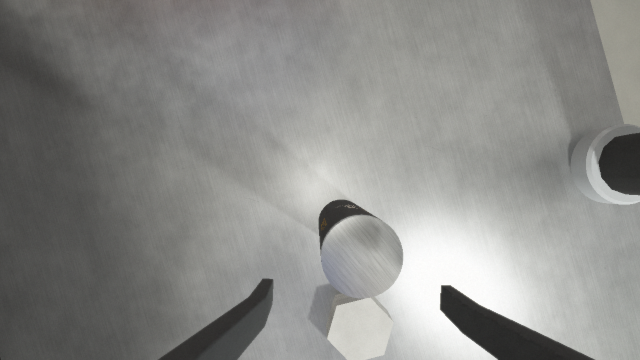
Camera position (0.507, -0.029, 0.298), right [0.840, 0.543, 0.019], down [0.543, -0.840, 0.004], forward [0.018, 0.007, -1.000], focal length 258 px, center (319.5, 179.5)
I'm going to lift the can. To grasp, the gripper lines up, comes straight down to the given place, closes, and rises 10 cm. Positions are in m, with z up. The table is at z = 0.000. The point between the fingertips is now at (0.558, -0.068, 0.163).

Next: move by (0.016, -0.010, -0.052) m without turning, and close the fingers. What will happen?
A finger catches its edge, and pushes it aside.

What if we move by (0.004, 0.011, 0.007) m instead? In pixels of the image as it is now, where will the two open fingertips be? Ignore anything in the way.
(289, 284) and (465, 290)

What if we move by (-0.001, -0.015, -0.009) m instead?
(260, 306) and (417, 311)

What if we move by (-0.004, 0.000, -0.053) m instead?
(280, 257) and (400, 261)

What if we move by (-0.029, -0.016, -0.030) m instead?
(228, 267) and (366, 272)

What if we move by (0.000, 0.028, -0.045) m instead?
(305, 230) and (430, 235)

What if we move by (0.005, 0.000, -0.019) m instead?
(285, 282) and (431, 287)

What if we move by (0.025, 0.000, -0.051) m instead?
(313, 279) and (434, 283)

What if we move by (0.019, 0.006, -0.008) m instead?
(310, 293) and (466, 299)
